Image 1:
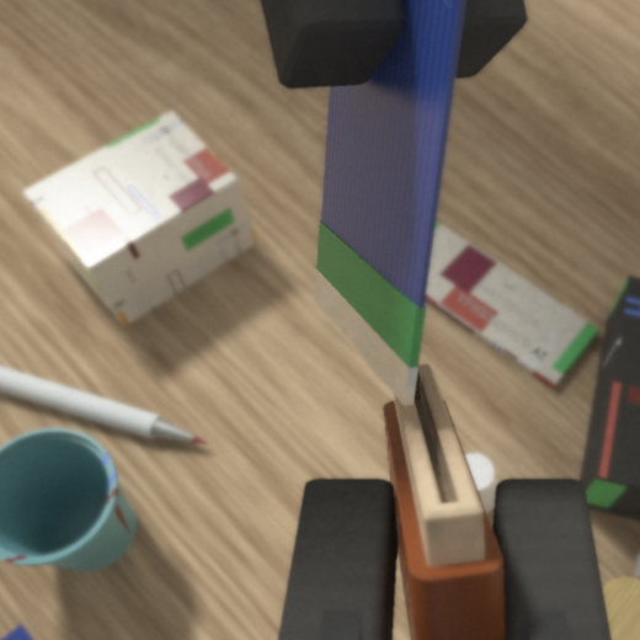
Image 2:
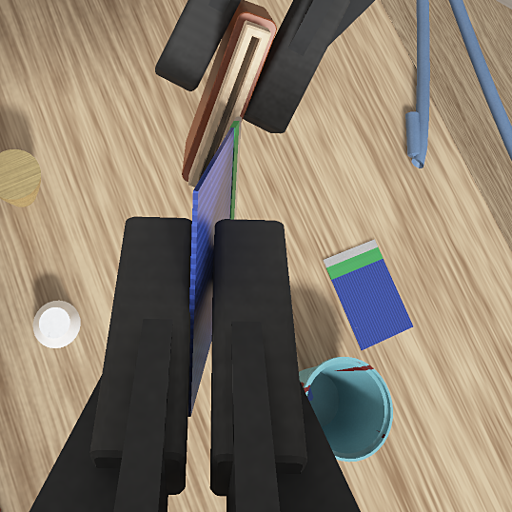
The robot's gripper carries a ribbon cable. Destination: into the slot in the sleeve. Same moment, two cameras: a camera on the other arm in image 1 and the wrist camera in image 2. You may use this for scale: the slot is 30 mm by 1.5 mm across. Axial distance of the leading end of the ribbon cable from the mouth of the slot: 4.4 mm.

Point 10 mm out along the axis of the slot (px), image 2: [228, 131]
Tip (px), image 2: [235, 192]
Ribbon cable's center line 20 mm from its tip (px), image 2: [220, 232]
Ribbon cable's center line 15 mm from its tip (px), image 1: [369, 210]
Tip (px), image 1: [357, 344]
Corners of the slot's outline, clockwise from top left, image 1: [406, 369], [418, 368], [459, 499], [441, 502]
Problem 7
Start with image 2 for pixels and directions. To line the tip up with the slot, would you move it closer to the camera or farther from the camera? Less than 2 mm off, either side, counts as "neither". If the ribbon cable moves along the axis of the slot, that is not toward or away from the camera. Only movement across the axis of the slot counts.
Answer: Closer
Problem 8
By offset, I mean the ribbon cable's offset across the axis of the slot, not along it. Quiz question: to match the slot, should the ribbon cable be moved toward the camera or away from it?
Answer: Toward it
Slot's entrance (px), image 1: [428, 422]
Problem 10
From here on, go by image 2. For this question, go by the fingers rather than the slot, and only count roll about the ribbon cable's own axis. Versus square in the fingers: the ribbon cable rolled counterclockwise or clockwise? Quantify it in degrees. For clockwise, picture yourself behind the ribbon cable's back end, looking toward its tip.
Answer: 1° clockwise
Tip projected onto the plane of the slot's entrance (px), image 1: [361, 380]
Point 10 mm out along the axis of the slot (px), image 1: [421, 327]
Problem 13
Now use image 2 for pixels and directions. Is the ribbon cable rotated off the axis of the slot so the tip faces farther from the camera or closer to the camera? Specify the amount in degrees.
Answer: 8° farther
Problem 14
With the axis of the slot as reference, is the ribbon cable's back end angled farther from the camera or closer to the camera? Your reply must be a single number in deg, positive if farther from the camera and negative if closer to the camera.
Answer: -8
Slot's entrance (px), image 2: [227, 113]
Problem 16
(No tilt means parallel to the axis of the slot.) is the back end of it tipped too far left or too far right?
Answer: left
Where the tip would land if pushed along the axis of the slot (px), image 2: [234, 183]
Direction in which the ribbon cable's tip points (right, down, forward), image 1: [-0.14, 0.88, 0.46]
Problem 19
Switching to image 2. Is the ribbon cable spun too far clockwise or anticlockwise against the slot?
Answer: anticlockwise
